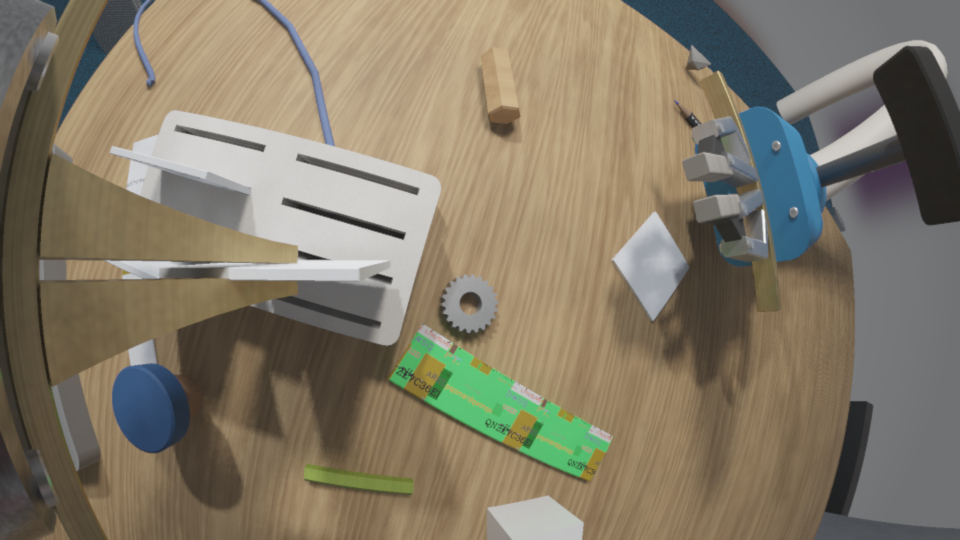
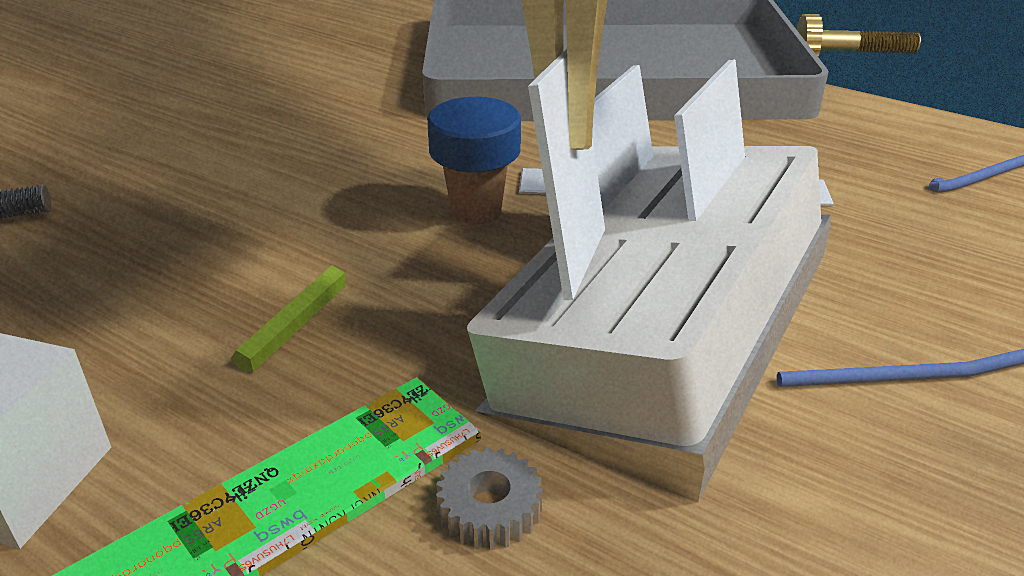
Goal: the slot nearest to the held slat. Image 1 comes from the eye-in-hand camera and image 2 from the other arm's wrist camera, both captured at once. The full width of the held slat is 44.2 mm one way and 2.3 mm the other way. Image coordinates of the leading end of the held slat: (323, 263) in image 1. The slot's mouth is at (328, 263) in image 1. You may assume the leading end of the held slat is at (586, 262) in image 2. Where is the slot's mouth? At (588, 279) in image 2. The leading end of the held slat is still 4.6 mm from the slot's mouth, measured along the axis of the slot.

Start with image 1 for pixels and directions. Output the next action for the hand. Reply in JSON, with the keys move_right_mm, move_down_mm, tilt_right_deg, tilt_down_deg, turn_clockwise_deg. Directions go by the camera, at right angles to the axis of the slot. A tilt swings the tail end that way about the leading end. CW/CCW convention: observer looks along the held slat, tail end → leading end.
{"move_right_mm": 1.1, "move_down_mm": 0.1, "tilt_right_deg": 5, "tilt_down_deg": 1, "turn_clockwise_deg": 16}
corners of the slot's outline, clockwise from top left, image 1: (270, 241), (393, 277), (391, 285), (268, 249)
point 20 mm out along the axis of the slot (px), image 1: (315, 267)
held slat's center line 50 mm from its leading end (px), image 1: (248, 273)
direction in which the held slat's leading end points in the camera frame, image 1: [-0.16, -0.05, 0.99]
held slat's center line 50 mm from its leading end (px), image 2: (557, 71)
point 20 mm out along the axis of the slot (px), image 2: (574, 211)
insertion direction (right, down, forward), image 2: [0.21, 0.85, 0.47]
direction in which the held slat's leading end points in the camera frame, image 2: [0.17, 0.90, 0.41]
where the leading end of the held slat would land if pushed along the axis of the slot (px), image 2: (589, 277)
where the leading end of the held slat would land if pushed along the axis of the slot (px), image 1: (325, 263)
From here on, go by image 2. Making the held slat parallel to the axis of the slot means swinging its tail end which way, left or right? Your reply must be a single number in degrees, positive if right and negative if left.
-3
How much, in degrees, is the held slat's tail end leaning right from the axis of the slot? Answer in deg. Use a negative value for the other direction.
+3
